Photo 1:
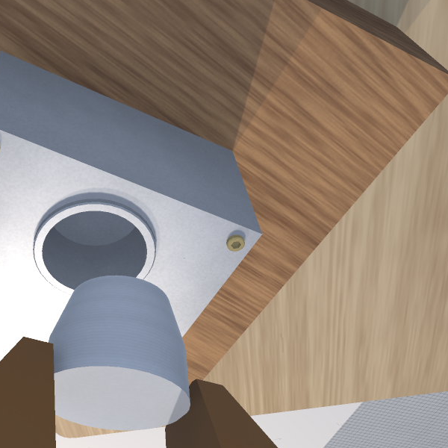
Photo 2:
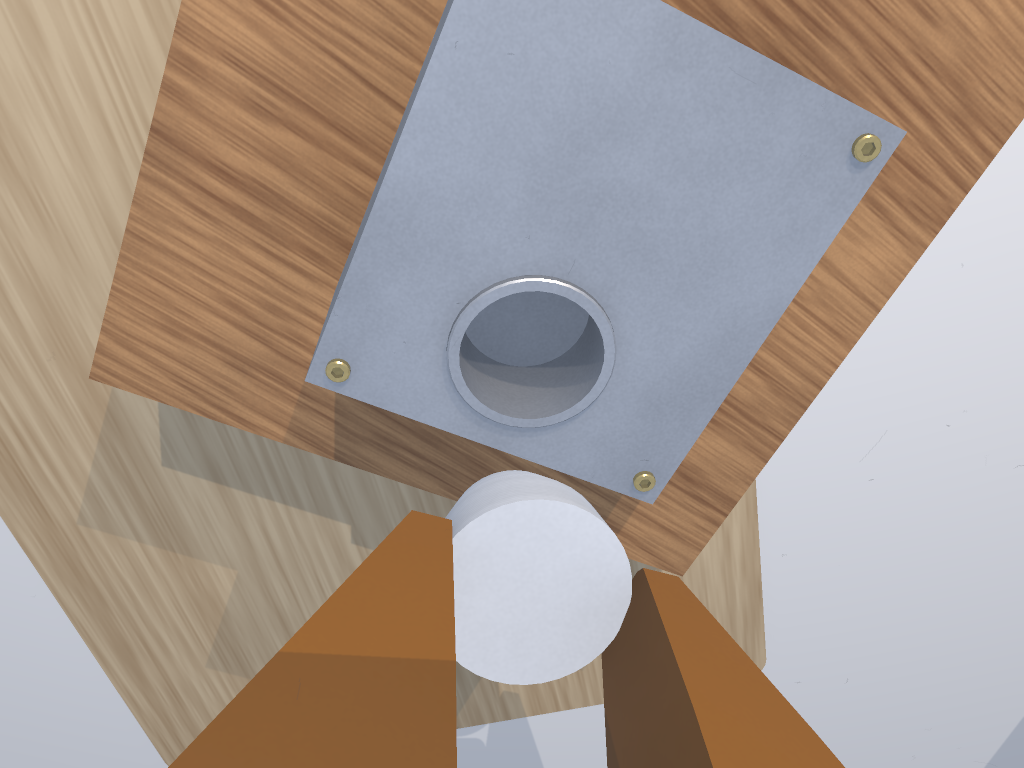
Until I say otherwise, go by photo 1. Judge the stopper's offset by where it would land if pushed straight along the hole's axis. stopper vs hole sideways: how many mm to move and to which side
6.2 mm, left

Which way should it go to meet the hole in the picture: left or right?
Left

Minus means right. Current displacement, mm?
-6.2 mm

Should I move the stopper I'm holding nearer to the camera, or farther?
I should move it farther.

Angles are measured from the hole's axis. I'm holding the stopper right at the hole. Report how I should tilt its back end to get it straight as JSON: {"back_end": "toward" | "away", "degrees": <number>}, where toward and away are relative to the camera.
{"back_end": "toward", "degrees": 15}

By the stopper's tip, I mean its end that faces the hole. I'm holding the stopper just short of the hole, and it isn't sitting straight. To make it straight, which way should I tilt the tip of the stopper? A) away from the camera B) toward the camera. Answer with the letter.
A

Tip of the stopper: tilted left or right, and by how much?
Right by 6°

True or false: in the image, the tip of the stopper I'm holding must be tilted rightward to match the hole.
False
